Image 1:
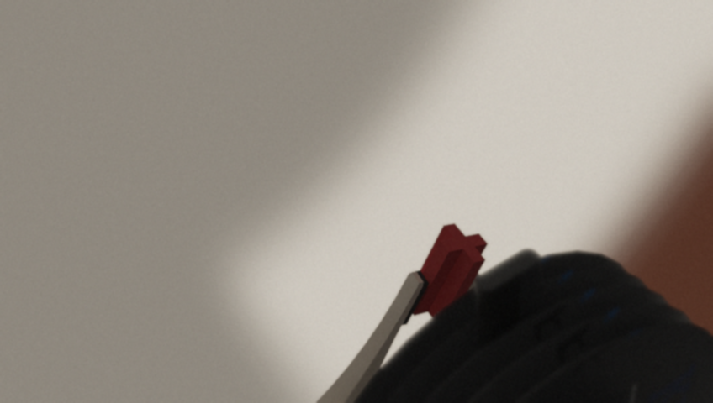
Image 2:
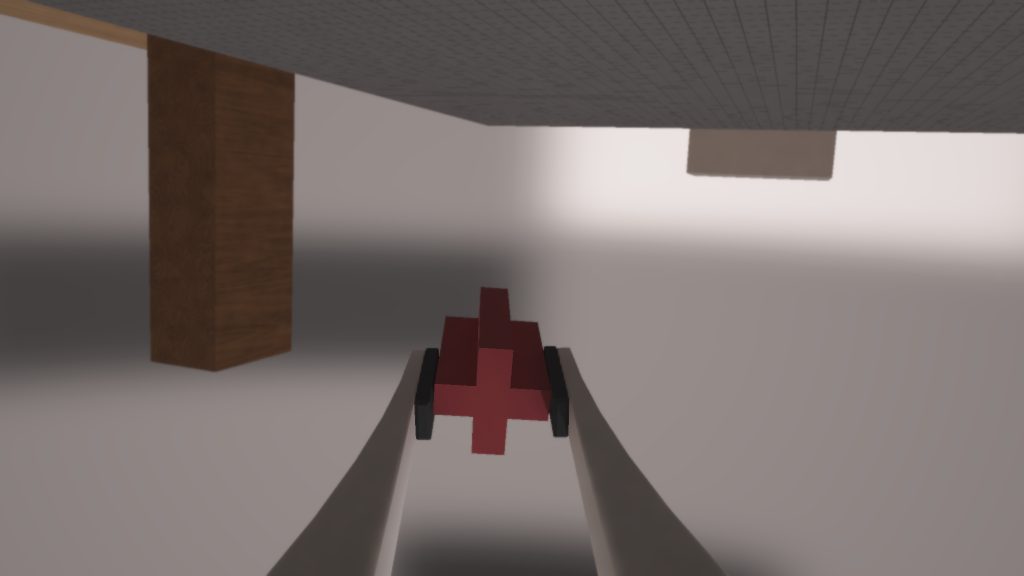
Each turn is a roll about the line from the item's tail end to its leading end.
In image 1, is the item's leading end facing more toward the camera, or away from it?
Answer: Toward

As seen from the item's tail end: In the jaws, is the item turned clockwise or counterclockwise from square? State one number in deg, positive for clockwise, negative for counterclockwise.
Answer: 5

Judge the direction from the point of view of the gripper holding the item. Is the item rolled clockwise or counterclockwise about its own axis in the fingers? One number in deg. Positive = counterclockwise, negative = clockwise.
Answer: -5

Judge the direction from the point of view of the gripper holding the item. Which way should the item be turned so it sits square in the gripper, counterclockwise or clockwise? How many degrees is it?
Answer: 5 deg counterclockwise

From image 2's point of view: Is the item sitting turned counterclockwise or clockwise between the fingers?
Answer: Clockwise
